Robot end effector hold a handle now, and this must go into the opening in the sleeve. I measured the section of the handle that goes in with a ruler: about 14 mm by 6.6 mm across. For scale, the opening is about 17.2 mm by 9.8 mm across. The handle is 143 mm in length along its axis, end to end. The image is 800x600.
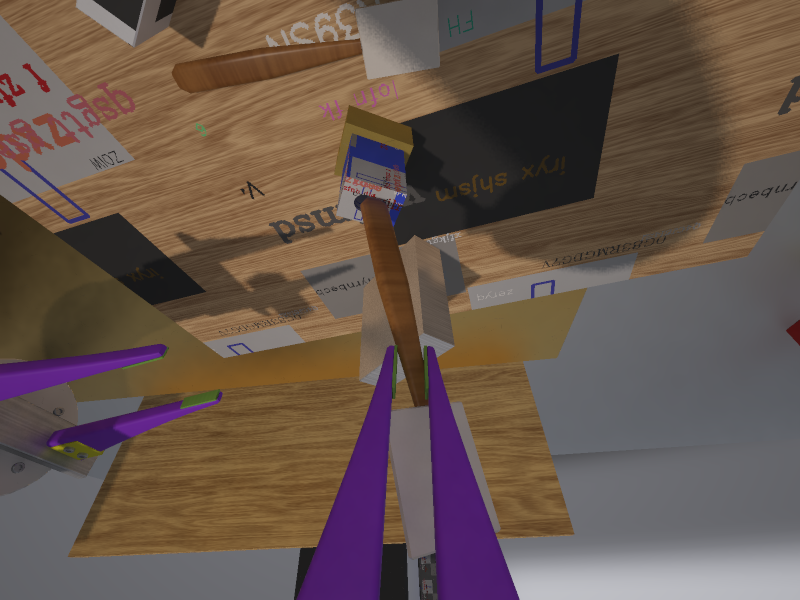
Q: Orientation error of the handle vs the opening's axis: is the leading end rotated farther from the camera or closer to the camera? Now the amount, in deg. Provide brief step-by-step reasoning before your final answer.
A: Leading end at (372, 201)
50 mm back along its center line: (392, 282)
If it were straight, that would be at (370, 272)
The difference has a component of 11.4 px farther from the camera
At about 1.67 px/mm, that's 11.4 / 1.67 = 6.8 mm
Its back end leans asin(6.8 / 50) = 8° that way, so its leading end points closer to the camera
Answer: Closer, 8 degrees

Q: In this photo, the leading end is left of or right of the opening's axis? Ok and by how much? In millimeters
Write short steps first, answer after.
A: Leading end at (372, 201), opening at (370, 205)
Gap along the axis ≈ 1.1 mm
Pushed straight in, it lands at (372, 199)
Its miss has a component of 1.6 px right
Scale that way ≈ 1.99 px/mm
Offset = 1.6 / 1.99 = 0.8 mm
Answer: Right, 0.8 mm

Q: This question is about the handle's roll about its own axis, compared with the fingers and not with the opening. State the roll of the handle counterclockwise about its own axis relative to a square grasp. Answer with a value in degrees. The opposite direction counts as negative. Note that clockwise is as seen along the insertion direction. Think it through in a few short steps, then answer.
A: Across its leading end, its midline runs from (364, 200) to (380, 202)
Square in the fingers, that would run from (364, 202) to (380, 199)
So it's rolled about 22° clockwise
Answer: -22

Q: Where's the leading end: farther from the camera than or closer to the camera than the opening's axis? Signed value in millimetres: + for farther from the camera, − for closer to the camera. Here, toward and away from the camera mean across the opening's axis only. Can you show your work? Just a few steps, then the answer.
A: Leading end at (372, 201), opening at (370, 205)
Gap along the axis ≈ 1.1 mm
Pushed straight in, it lands at (372, 199)
Its miss has a component of 5.5 px closer to the camera
Scale that way ≈ 1.71 px/mm
Offset = 5.5 / 1.71 = 3.2 mm
Answer: -3.2
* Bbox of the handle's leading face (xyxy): [364, 197, 380, 204]
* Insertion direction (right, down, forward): [-0.03, -0.77, 0.64]
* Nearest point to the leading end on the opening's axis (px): (370, 206)
